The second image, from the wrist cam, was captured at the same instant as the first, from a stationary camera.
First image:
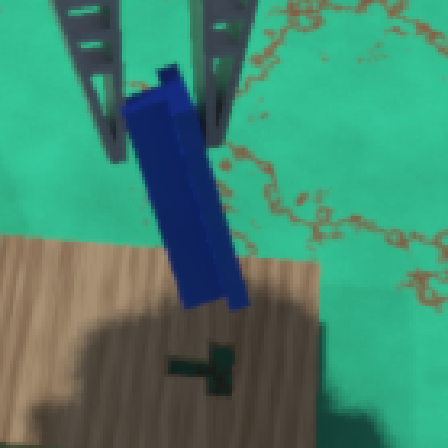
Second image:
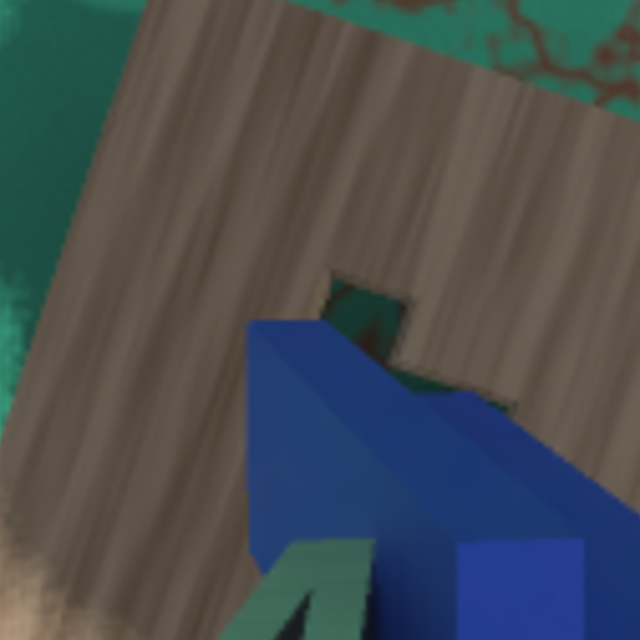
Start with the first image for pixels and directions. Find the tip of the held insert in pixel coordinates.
[212, 292]
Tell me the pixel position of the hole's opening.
[201, 365]
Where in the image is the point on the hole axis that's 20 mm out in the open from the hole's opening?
[206, 324]
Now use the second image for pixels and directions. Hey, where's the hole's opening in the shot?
[396, 410]
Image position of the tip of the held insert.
[361, 431]
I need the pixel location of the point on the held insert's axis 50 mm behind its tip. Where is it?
[495, 569]
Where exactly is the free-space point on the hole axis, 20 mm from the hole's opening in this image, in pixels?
[379, 429]
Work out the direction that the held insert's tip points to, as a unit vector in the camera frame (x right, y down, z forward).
[-0.25, -0.12, 0.96]
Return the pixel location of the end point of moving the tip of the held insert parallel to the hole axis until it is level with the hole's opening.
[394, 395]
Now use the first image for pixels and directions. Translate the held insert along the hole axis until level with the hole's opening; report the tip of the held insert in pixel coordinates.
[203, 369]
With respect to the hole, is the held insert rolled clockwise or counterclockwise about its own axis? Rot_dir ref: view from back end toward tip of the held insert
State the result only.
Counterclockwise
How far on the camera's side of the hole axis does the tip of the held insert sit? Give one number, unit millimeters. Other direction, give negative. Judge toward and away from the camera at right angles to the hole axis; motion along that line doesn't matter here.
1
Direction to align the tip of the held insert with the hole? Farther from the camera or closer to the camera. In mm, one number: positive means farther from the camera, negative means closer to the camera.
1
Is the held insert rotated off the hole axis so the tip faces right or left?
Right
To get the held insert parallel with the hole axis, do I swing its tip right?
No
